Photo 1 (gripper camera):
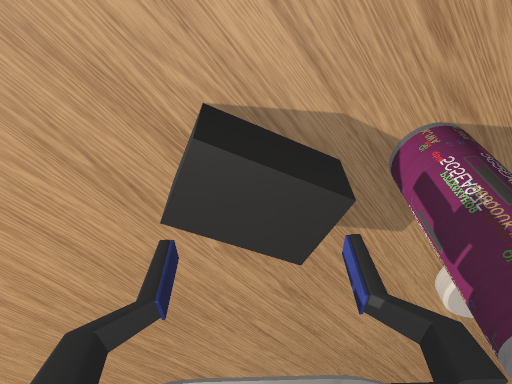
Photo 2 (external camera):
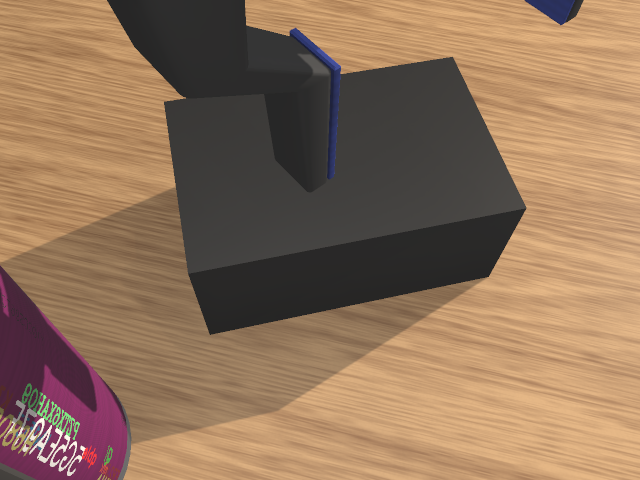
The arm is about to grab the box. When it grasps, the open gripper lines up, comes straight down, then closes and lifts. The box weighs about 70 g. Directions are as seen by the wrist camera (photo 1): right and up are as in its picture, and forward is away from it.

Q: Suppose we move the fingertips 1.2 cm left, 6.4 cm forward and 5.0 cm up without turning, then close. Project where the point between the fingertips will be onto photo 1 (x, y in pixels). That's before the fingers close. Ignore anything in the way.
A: [238, 144]

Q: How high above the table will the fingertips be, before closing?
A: 1.8 cm

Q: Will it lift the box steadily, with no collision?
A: No.
